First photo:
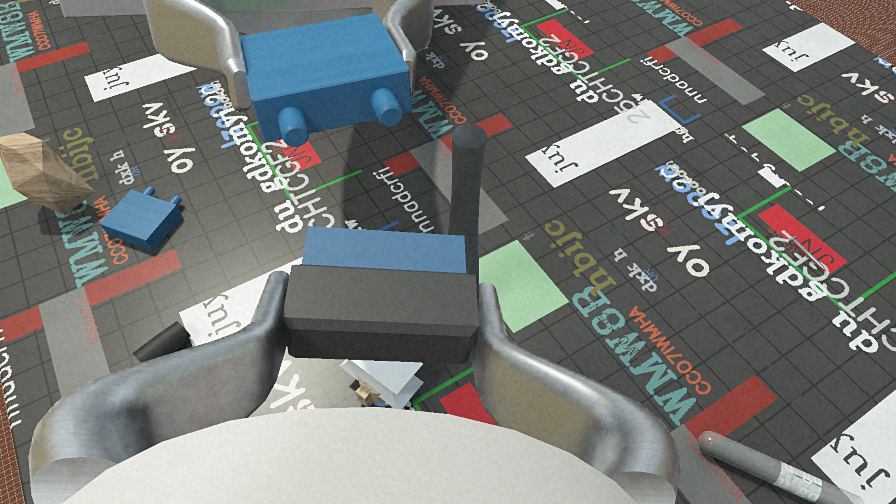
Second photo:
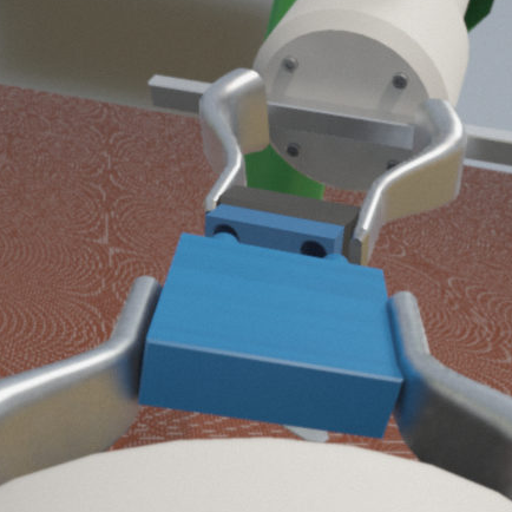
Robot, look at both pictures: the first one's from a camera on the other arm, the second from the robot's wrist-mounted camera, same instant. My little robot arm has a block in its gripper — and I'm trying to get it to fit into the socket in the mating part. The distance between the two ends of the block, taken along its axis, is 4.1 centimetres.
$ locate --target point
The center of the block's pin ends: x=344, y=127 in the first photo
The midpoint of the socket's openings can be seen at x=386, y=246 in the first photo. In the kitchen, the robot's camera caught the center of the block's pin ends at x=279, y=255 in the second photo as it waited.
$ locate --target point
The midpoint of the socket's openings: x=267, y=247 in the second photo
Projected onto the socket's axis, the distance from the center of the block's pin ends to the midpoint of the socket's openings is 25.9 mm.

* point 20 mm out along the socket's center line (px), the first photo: x=389, y=180
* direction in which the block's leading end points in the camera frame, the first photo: [0.32, 0.68, -0.66]
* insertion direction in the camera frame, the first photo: [0.03, 0.78, -0.63]
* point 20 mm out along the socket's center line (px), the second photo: x=236, y=278
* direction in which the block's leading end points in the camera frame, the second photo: [-0.06, -0.48, 0.88]
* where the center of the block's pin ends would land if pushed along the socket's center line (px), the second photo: x=315, y=216
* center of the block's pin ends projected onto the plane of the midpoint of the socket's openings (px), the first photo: x=333, y=212

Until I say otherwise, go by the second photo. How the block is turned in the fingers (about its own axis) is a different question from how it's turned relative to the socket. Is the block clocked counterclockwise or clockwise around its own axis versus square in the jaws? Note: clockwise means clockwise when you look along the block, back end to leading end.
clockwise

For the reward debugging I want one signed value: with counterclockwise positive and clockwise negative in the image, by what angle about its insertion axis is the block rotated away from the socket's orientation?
-7.8°

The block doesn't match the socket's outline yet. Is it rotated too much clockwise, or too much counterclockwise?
It's rotated too much clockwise.

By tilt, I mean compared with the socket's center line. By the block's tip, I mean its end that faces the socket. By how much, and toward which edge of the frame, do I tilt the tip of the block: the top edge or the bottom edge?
8.6° toward the bottom edge

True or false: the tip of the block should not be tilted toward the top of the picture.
True

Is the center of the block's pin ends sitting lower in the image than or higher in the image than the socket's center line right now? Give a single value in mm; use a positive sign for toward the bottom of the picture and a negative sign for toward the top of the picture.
-8

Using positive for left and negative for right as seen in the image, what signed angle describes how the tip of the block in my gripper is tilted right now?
15.7°

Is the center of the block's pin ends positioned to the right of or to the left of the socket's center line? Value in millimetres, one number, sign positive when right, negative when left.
12

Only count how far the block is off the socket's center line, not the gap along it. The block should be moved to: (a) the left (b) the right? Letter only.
a

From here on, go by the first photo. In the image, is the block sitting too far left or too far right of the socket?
Left

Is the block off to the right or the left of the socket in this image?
The left
